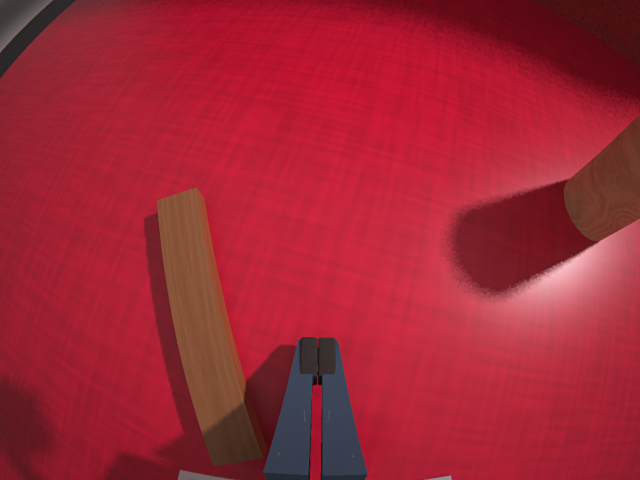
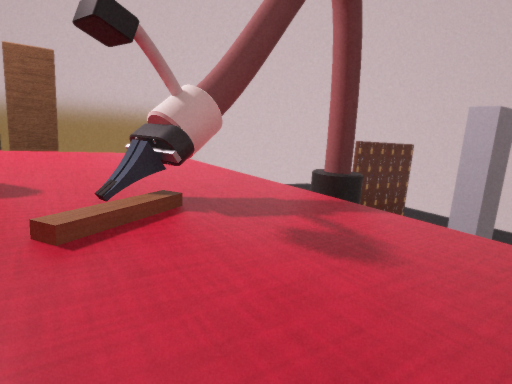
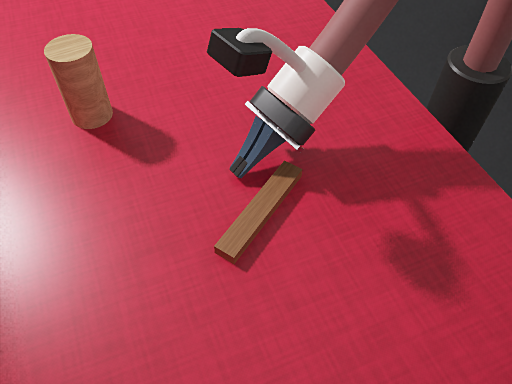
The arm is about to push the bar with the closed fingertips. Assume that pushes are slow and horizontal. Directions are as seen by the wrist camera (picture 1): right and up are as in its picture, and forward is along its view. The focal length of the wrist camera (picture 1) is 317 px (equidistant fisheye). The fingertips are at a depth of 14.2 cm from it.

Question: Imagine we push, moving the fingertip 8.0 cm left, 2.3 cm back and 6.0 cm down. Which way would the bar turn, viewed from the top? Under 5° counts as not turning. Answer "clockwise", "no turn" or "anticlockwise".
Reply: clockwise

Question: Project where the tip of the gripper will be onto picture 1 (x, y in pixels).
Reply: (159, 454)

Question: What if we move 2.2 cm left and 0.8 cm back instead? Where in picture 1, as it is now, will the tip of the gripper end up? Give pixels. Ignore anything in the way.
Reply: (269, 347)

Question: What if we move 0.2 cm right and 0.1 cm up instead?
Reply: (321, 340)
